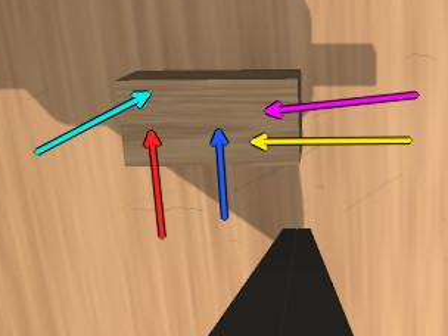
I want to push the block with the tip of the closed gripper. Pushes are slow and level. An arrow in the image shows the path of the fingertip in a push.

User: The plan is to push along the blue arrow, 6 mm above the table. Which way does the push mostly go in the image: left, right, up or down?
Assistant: up

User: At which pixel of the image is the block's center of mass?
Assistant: (215, 116)

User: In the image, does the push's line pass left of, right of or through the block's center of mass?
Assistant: Through it

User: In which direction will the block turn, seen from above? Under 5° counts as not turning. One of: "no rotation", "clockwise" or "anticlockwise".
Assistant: no rotation
